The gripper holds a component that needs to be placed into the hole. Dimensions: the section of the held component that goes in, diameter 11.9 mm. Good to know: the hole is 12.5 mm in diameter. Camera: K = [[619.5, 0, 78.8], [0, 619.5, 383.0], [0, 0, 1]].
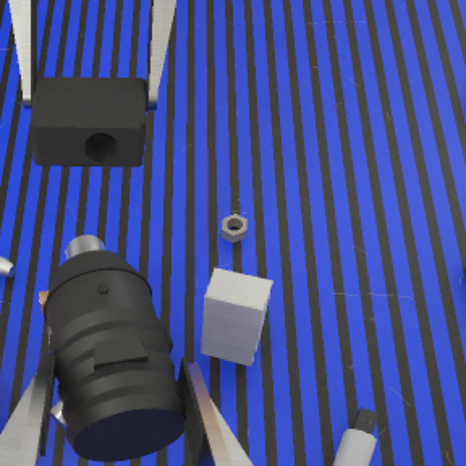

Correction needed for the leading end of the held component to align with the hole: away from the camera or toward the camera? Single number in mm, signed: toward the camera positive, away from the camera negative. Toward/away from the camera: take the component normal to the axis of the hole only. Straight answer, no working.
-5

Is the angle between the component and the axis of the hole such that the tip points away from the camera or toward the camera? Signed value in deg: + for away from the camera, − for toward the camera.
0

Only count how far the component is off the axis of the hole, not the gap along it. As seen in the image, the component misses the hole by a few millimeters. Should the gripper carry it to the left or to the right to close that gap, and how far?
To the right, 3 mm

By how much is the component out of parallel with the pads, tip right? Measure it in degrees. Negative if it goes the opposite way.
-13

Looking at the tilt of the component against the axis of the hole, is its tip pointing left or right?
left

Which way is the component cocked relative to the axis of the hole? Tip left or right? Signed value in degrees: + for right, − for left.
-13

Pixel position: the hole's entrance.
(101, 148)

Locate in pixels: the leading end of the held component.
(84, 248)

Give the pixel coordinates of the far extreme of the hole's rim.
(100, 162)

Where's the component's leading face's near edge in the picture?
(85, 235)

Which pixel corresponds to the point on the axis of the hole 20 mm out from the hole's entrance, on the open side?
(98, 186)

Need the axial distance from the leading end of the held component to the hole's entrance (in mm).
54

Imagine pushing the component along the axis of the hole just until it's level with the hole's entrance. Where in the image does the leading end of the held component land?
(92, 135)

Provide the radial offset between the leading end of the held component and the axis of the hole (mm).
6
